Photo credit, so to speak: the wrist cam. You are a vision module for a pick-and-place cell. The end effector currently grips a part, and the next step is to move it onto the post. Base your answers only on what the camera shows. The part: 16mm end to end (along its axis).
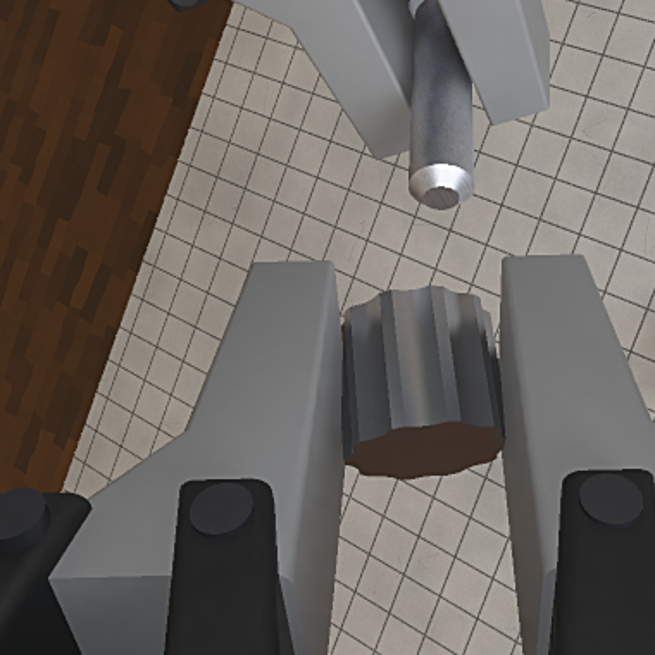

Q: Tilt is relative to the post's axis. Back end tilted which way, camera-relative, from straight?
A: Away from the camera.
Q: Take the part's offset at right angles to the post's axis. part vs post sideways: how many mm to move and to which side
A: 3.2 mm, right
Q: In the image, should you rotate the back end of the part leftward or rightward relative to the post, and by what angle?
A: Leftward, 7°
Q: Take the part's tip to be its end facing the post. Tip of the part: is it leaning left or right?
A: Left.
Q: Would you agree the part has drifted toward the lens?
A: No
